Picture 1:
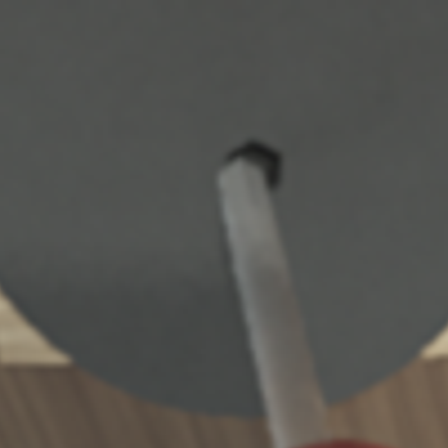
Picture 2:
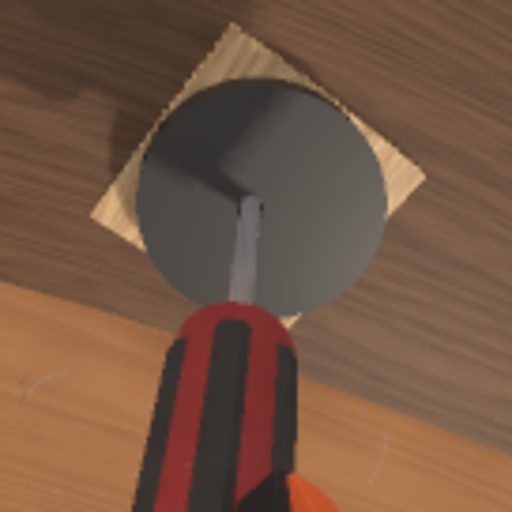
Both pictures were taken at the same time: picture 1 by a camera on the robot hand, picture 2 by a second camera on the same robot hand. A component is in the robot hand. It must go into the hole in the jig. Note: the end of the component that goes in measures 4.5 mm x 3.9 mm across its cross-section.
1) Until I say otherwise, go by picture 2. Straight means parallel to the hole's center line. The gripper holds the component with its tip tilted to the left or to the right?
The tip is tilted to the right.
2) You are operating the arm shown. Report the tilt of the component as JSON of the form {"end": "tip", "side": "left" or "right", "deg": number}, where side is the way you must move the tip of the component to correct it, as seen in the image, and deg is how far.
{"end": "tip", "side": "left", "deg": 7.3}
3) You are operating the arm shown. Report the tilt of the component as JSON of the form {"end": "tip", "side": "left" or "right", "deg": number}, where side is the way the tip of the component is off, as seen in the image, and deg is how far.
{"end": "tip", "side": "right", "deg": 7.3}
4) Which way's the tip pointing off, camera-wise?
Toward the camera.
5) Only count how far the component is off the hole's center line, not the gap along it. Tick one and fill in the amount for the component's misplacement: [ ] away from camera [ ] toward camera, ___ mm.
Toward camera, 1.6 mm
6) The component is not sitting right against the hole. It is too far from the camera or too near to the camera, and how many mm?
Too near to the camera, by 1.6 mm.
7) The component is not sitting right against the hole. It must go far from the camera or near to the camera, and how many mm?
Far from the camera, by 1.6 mm.
